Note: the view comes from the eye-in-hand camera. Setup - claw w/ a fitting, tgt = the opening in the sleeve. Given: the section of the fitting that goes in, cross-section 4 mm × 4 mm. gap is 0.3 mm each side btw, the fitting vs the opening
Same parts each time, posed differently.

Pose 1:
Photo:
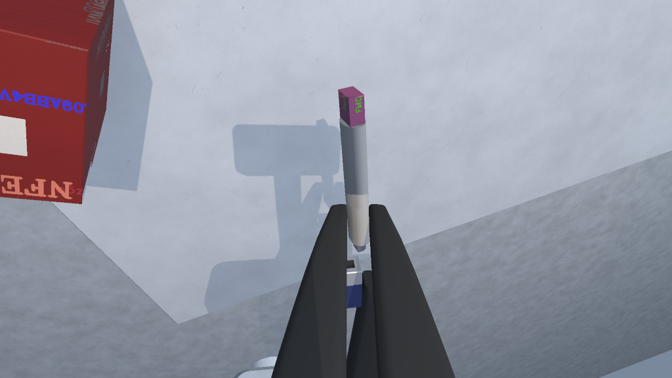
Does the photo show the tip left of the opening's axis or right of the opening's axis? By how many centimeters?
right, 0.48 cm
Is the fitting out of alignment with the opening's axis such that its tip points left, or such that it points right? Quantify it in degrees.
right, 3 degrees
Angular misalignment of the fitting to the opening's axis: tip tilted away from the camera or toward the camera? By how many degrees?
0 degrees
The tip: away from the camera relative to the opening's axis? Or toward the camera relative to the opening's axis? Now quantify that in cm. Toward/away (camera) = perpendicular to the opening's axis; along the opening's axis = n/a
away, 0.11 cm
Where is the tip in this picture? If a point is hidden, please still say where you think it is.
(359, 249)
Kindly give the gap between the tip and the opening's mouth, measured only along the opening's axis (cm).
0.78 cm

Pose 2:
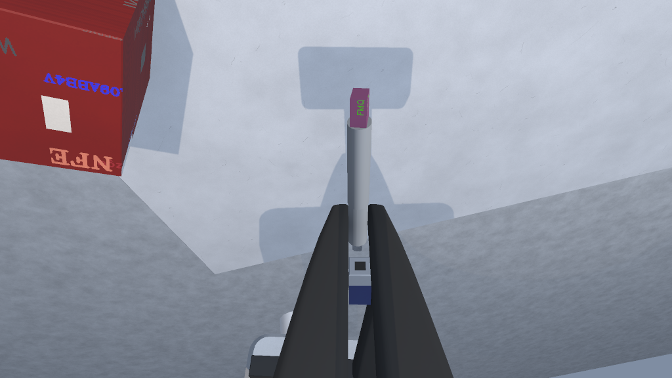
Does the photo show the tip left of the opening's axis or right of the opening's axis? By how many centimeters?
left, 0.12 cm
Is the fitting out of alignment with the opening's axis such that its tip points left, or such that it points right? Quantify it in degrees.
0 degrees
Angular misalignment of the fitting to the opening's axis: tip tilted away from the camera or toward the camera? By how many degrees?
toward, 5 degrees
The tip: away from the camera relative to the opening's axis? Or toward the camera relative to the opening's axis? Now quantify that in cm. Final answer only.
away, 0.06 cm
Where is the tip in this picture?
(357, 249)
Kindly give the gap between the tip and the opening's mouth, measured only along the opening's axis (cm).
1.09 cm

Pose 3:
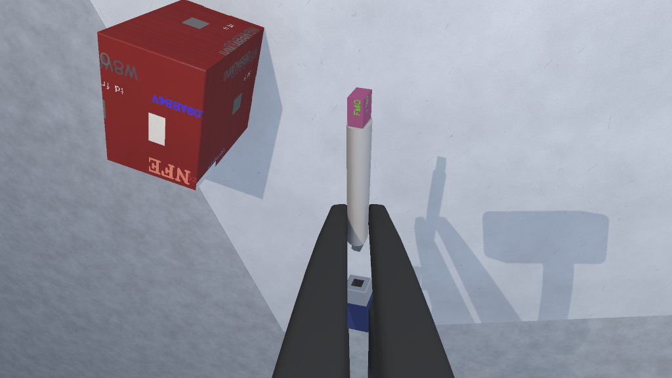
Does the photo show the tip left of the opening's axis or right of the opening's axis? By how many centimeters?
right, 0.10 cm
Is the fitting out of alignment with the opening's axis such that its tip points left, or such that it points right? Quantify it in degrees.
left, 3 degrees
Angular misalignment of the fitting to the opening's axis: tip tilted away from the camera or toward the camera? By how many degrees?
away, 11 degrees
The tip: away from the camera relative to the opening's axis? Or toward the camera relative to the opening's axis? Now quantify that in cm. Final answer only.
away, 0.26 cm
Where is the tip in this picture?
(357, 249)
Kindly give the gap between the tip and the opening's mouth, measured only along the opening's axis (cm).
1.63 cm
